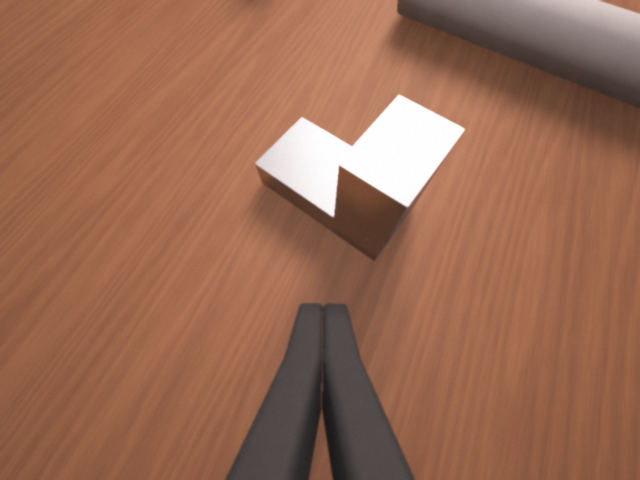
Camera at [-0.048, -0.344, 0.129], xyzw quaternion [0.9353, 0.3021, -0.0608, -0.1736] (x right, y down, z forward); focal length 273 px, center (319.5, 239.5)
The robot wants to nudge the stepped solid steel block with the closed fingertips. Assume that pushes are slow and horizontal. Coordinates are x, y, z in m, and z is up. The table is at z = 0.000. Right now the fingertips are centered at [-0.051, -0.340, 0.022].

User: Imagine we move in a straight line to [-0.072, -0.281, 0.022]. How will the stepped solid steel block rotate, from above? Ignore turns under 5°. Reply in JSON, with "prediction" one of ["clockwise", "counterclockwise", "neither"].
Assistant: {"prediction": "counterclockwise"}

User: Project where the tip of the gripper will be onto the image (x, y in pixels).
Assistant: [360, 189]

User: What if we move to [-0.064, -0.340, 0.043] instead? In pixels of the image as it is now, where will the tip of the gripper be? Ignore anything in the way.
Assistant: [290, 301]

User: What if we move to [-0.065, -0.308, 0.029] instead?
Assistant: [340, 237]

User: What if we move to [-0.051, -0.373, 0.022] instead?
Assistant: [264, 414]

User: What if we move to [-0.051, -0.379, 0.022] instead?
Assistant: [253, 430]
